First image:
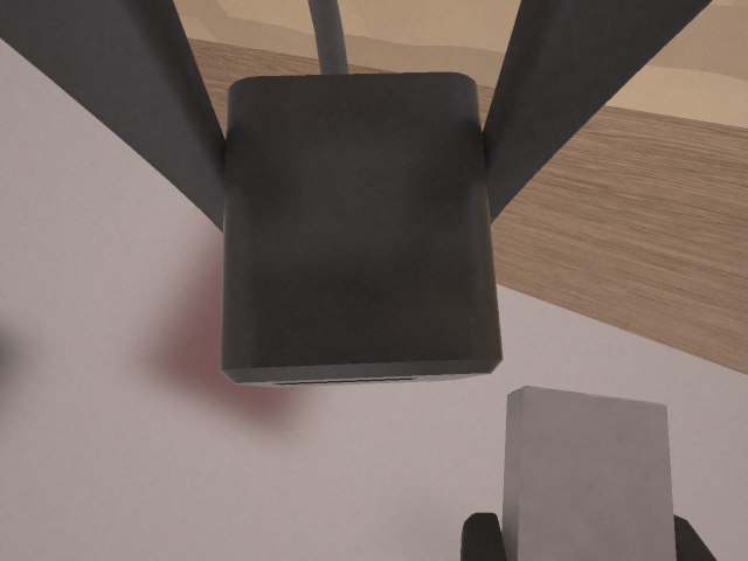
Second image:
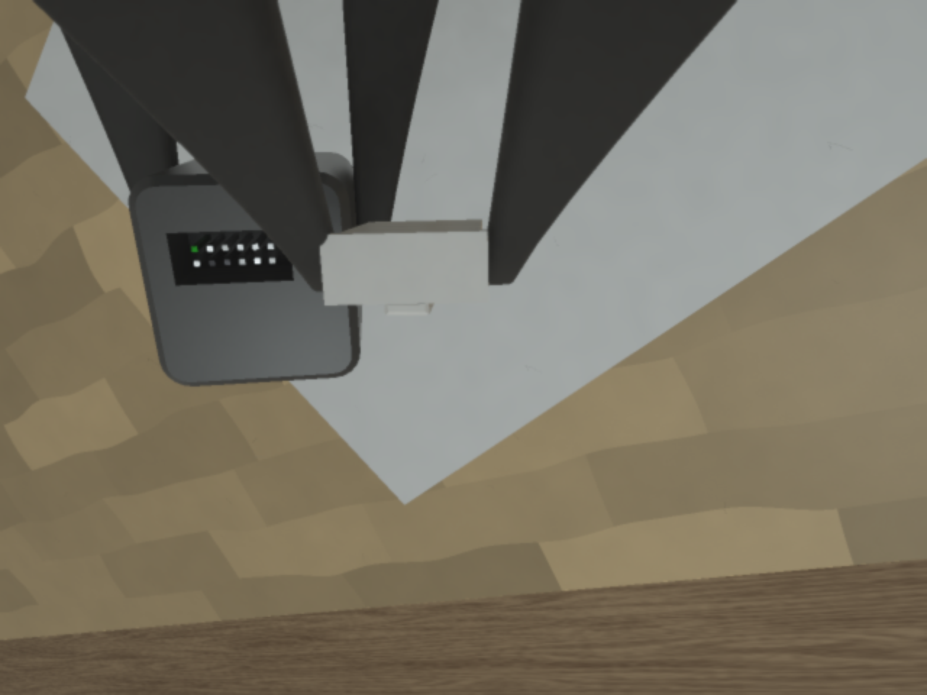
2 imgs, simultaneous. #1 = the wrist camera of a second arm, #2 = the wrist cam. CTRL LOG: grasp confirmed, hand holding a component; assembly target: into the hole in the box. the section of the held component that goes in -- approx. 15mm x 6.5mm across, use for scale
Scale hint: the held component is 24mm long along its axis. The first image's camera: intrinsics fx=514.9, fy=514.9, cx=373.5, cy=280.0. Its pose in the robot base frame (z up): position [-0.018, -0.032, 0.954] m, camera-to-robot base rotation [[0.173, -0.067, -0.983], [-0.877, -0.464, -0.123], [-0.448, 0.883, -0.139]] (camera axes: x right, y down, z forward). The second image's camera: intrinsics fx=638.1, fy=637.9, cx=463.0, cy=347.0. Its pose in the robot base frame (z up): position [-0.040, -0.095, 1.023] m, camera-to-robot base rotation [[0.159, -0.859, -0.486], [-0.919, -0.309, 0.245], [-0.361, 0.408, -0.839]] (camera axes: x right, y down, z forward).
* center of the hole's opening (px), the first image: [346, 381]
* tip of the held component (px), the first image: [582, 397]
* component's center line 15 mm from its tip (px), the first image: [583, 547]
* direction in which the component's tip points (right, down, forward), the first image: [0.13, -0.93, 0.34]
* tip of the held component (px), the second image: [427, 245]
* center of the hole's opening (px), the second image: [231, 257]
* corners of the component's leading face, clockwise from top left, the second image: [370, 221], [482, 219], [483, 268], [373, 270]
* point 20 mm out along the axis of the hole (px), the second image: [193, 302]
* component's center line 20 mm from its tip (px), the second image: [409, 264]
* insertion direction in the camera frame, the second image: [-0.13, -0.37, 0.92]
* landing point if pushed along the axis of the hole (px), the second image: [425, 240]
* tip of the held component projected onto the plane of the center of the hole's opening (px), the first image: [579, 371]

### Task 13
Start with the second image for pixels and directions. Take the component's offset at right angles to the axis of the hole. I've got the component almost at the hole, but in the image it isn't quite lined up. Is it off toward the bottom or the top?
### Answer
top

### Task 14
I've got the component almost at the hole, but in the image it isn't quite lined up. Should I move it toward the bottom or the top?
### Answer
bottom

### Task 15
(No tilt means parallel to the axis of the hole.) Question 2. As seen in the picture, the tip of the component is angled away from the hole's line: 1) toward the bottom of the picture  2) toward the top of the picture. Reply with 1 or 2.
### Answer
1

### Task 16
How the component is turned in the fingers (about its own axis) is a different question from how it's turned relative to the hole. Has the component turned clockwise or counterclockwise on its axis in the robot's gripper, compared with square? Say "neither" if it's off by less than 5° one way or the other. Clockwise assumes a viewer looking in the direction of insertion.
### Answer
neither

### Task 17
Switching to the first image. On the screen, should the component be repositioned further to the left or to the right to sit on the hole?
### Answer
It should be repositioned further to the left.

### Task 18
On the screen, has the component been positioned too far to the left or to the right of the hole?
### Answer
It has been positioned too far to the right.

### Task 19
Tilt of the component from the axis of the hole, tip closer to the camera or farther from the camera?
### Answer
farther
